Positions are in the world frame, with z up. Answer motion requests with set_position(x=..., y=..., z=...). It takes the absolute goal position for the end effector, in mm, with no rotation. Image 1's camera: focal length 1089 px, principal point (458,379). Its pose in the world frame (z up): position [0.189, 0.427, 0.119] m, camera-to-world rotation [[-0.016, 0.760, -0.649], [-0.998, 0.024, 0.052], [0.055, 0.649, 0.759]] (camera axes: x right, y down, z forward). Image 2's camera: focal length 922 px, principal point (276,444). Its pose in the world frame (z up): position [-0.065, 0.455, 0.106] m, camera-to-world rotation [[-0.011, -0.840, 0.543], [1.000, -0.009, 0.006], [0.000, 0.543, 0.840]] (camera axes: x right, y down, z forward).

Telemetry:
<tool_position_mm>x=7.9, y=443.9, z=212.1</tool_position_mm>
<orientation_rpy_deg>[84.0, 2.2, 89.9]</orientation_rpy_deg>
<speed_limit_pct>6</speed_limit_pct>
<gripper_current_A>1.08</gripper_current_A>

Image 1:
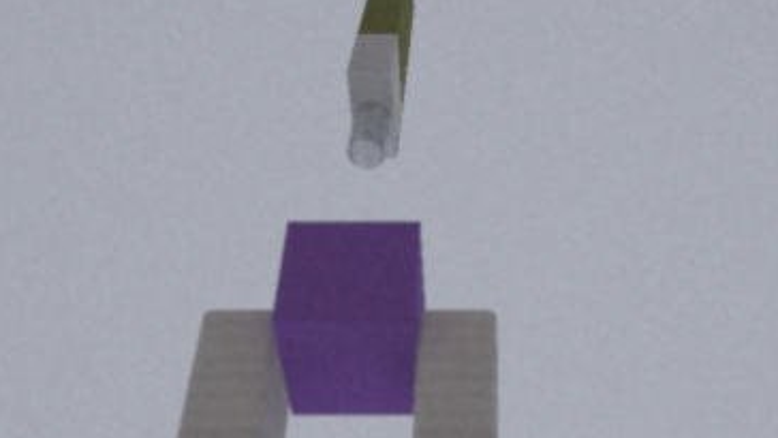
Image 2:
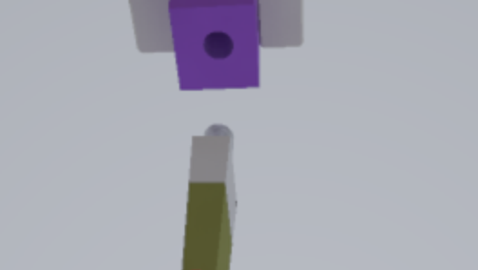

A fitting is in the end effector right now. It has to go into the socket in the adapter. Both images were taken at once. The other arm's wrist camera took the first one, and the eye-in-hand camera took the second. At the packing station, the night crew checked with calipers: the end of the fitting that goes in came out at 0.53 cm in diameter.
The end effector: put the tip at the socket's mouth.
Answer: set_position(x=31.7, y=443.3, z=210.6)
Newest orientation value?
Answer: [84.0, 2.2, 89.9]
